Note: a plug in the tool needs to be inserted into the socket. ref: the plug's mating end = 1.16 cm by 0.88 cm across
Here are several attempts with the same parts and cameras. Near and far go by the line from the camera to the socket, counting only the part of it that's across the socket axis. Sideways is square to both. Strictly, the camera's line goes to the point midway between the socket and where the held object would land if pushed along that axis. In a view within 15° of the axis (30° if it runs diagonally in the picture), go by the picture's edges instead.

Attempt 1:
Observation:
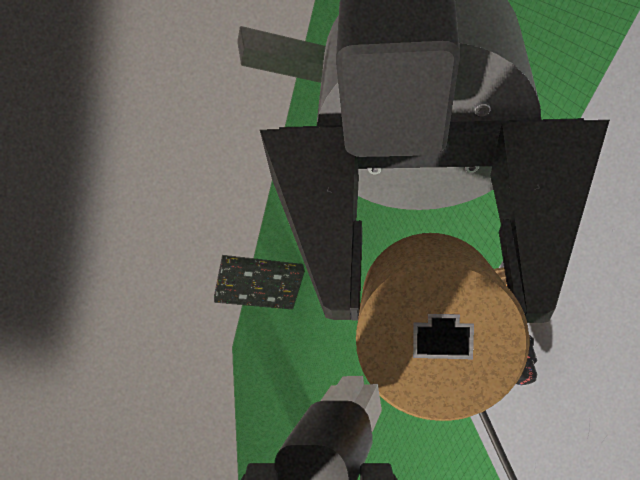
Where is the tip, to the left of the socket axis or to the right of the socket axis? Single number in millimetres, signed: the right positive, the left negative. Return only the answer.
-21.2
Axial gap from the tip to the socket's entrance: 2.7 mm

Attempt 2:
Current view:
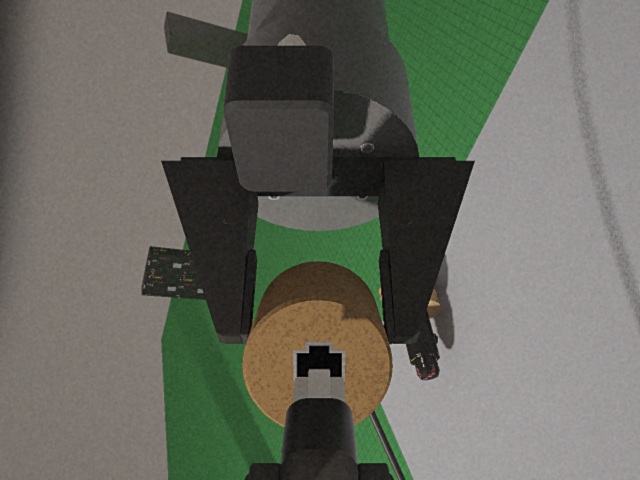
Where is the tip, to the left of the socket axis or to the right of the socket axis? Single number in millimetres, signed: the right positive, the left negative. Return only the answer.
0.0
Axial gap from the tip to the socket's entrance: 13.4 mm

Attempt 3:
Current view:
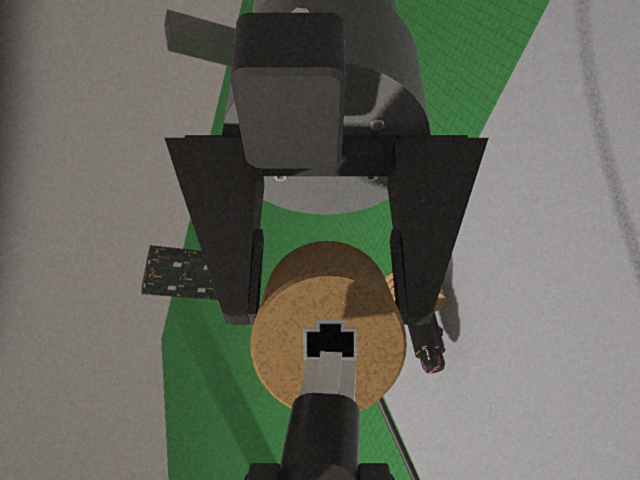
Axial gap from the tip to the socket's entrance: 11.1 mm

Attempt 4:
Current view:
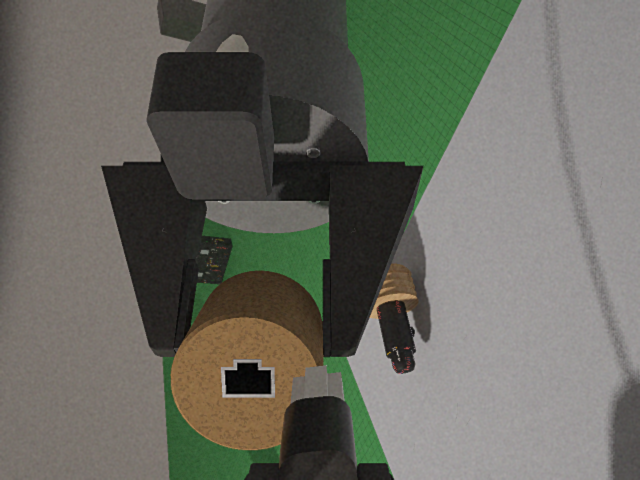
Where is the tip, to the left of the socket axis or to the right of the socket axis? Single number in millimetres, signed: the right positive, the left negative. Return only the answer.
17.7
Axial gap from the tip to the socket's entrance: 10.0 mm

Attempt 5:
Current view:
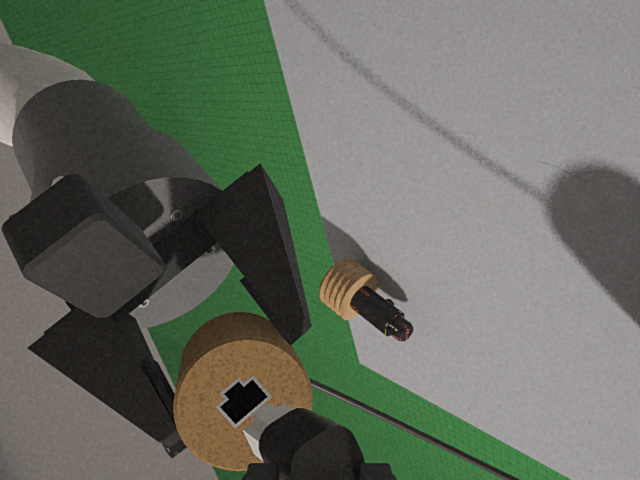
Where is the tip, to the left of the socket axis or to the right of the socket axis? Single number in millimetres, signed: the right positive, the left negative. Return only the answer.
4.8
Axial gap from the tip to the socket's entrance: 27.5 mm

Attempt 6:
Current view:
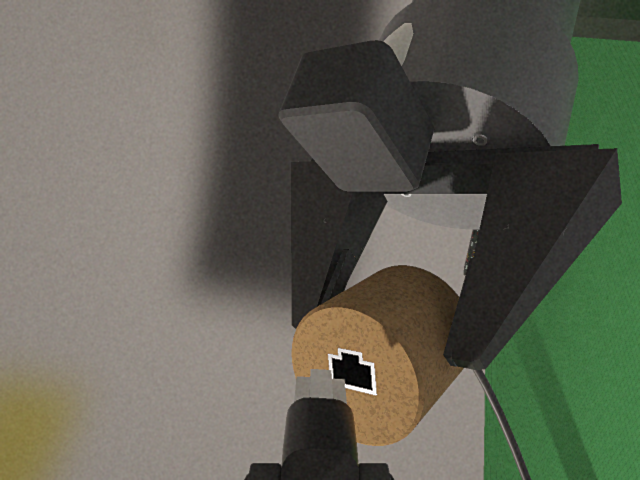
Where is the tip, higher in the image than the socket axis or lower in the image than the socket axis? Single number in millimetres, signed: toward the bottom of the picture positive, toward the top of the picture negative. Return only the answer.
-2.0
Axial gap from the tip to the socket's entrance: 13.0 mm

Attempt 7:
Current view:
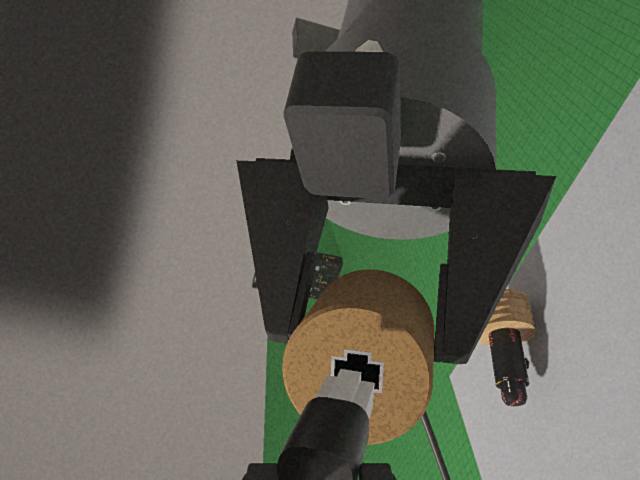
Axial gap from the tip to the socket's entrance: 12.5 mm

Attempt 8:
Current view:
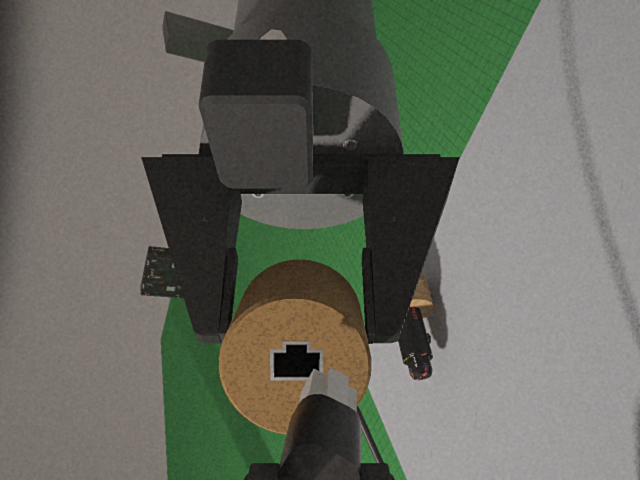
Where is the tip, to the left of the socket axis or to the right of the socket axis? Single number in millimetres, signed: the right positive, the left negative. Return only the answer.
8.4
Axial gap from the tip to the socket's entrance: 11.3 mm
